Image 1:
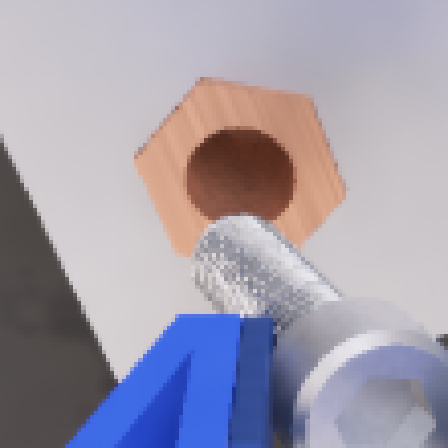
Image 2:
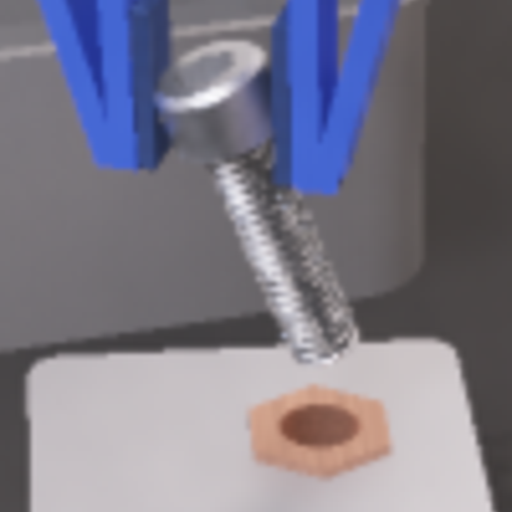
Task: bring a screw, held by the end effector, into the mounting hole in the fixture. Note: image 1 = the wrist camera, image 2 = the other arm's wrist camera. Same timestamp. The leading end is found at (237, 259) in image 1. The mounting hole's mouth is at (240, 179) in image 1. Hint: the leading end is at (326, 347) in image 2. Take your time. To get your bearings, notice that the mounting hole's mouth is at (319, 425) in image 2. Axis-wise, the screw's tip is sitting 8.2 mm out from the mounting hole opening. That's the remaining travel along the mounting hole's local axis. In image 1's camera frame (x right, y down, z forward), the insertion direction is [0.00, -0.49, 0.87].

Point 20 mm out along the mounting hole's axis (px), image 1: (226, 285)
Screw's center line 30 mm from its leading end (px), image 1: (358, 391)
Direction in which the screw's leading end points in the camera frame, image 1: [-0.33, -0.36, 0.87]
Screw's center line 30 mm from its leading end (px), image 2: (225, 116)
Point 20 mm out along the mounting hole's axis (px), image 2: (318, 267)
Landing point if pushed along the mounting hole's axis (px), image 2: (326, 409)
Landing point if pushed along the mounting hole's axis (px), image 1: (242, 217)

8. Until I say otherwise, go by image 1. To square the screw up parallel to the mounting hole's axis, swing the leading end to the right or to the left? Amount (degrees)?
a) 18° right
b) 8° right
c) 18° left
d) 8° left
a

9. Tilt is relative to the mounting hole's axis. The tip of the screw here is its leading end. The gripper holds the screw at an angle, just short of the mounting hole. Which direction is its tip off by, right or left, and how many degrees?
Left, 18 degrees

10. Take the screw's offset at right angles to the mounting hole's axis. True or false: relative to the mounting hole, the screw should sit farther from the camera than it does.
False

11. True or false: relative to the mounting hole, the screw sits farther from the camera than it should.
True

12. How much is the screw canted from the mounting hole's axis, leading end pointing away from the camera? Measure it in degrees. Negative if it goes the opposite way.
10
